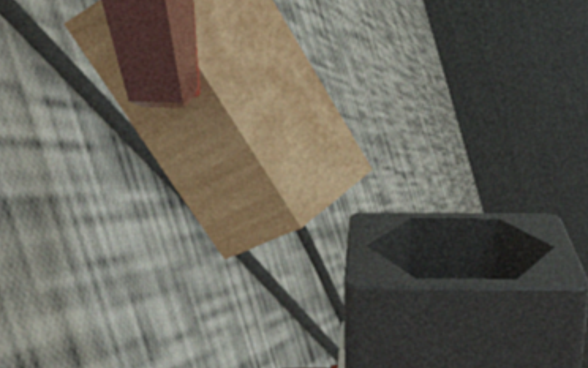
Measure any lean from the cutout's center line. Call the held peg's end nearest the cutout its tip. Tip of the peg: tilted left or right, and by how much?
Right by 30°
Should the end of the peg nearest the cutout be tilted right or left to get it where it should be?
left
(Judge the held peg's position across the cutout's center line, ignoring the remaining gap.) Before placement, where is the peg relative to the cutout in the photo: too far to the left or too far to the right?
It's too far to the left.
